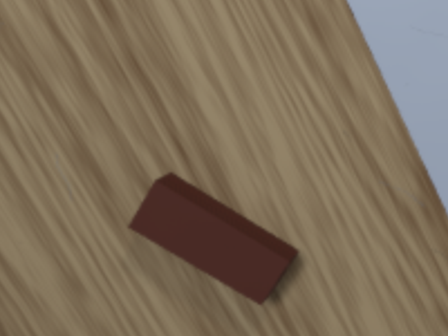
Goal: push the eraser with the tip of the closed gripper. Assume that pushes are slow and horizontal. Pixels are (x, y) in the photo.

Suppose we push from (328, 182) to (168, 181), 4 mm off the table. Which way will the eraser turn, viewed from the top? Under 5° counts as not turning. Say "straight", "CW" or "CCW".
CCW
